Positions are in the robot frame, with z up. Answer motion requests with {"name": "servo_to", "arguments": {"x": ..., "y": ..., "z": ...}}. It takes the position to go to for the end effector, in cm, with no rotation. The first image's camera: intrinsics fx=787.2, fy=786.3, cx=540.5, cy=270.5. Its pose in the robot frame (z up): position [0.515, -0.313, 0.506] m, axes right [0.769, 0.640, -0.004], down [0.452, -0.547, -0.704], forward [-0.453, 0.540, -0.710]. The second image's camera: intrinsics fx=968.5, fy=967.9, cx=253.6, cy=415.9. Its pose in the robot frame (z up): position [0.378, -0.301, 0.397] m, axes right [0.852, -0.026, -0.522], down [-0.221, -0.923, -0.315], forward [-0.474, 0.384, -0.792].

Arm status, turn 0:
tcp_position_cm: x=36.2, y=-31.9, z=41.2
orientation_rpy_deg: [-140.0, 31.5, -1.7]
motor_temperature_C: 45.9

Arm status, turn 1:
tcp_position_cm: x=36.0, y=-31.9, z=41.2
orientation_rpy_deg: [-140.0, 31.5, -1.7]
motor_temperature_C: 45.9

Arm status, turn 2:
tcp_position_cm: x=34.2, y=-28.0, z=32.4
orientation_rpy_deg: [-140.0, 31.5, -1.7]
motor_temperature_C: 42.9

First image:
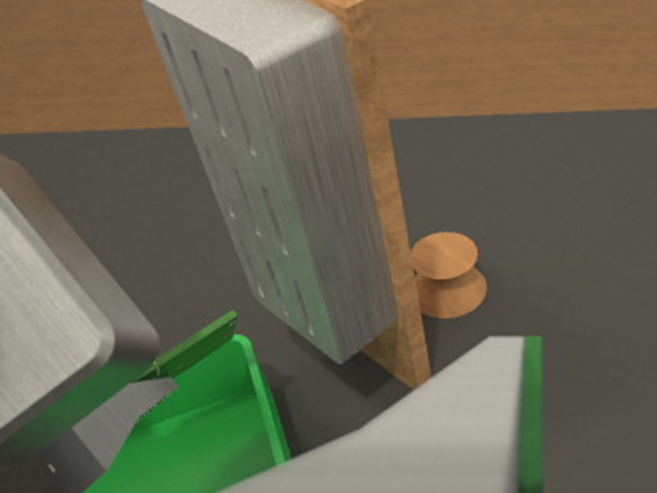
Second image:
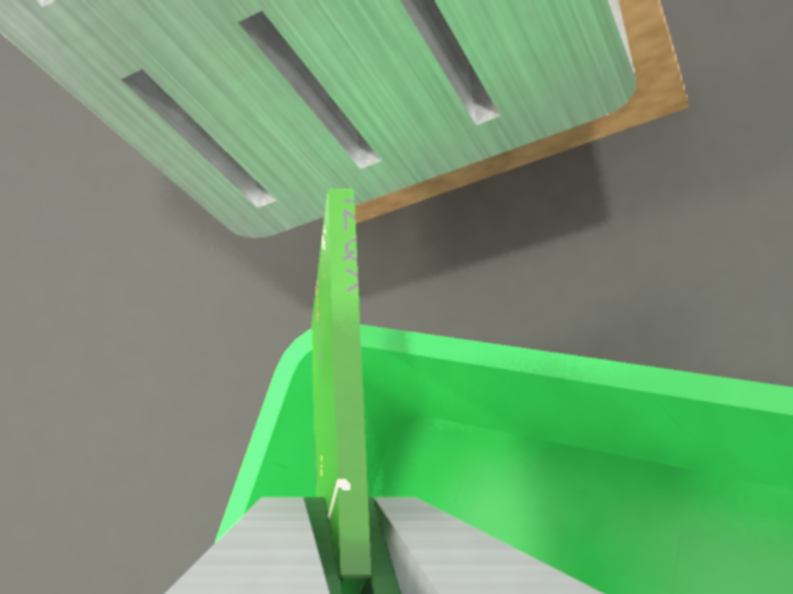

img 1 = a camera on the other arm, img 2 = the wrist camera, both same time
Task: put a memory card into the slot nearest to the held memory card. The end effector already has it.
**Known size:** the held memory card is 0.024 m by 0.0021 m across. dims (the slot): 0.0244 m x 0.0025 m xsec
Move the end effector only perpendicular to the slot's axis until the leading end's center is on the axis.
{"name": "servo_to", "arguments": {"x": 34.3, "y": -28.0, "z": 32.7}}
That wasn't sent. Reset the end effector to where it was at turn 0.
{"name": "servo_to", "arguments": {"x": 36.2, "y": -31.9, "z": 41.2}}
